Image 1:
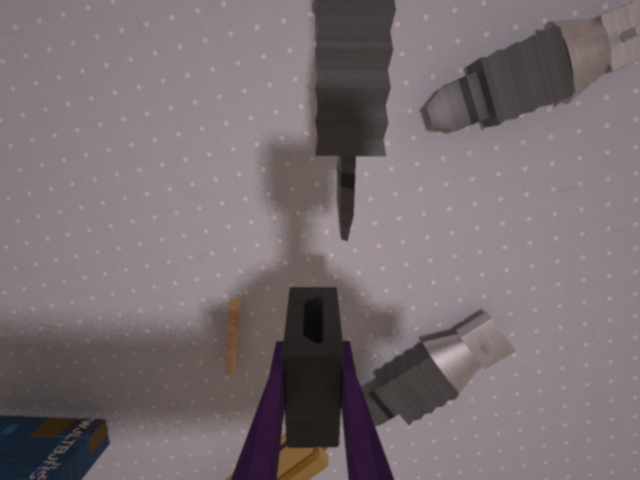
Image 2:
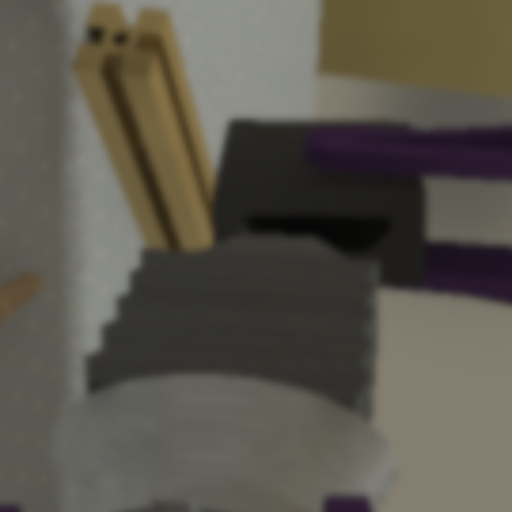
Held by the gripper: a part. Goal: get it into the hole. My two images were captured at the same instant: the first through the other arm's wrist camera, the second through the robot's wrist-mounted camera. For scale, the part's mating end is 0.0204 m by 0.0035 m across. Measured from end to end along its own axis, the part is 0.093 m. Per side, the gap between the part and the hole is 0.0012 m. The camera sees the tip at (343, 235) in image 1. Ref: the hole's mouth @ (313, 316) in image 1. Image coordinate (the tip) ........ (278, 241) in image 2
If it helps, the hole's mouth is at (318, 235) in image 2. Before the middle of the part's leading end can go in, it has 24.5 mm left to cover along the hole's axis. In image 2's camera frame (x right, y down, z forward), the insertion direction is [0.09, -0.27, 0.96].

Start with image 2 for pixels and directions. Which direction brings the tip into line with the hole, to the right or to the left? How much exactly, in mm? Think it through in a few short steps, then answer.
Tip at (278, 241), hole at (318, 235)
Gap along the axis ≈ 24.5 mm
Pushed straight in, it lands at (282, 183)
Its miss has a component of 37.8 px to the left
Scale that way ≈ 6.39 px/mm
Offset = 37.8 / 6.39 = 5.9 mm
So: 5.9 mm right
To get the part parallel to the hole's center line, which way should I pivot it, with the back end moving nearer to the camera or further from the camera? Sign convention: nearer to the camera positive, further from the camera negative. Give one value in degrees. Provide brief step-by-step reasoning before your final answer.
Tip at (278, 241)
50 mm back along its center line: (229, 423)
If it were straight, that would be at (265, 422)
The difference has a component of 3.6 px further from the camera
At about 8.76 px/mm, that's 3.6 / 8.76 = 0.4 mm
Its back end leans asin(0.4 / 50) = 0° that way
So: 0
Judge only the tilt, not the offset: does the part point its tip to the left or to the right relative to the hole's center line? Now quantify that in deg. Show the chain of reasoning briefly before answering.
Tip at (278, 241)
50 mm back along its center line: (229, 423)
If it were straight, that would be at (265, 422)
The difference has a component of 35.7 px to the left
At about 9.69 px/mm, that's 35.7 / 9.69 = 3.7 mm
Its back end leans asin(3.7 / 50) = 4° that way, so its tip points to the right
So: 4 degrees right
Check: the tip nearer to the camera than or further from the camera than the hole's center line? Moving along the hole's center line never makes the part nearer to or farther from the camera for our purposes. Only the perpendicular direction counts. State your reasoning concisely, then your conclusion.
Image 2: tip at (278, 241), hole at (318, 235)
Image 1: tip at (343, 235), hole at (313, 316)
Let g be the gap along the axis, d the offset away from image 2's camera, and s the offset to the right in image 2
s ≈ -5.9 mm
In image 2 it looks 0.8 mm out along the axis: 0.37 g + 0.93 d + 0.04 s = 0.8
In image 1 it looks 23.0 mm out along the axis: 0.8 g + 0.01 d - 0.6 s = 23.0
Solving: g = 24.4 mm, d = -8.6 mm
So: nearer
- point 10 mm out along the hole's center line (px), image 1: (313, 288)
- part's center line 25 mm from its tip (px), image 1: (345, 146)
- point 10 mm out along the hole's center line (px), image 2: (318, 260)
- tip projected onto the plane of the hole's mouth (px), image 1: (340, 305)
